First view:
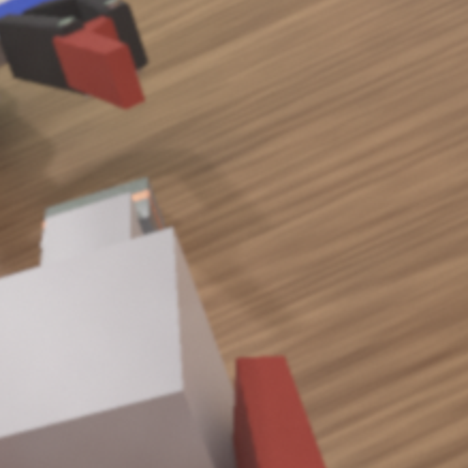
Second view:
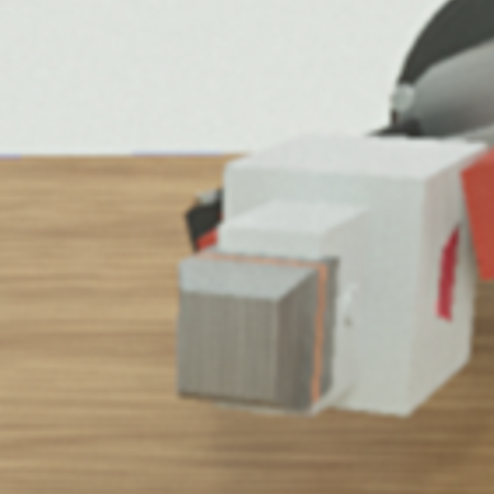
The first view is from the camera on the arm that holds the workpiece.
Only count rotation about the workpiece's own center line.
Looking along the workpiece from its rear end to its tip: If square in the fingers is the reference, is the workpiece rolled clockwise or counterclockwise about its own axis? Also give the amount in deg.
17.4° counterclockwise
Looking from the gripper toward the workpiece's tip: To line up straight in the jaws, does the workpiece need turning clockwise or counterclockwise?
Clockwise
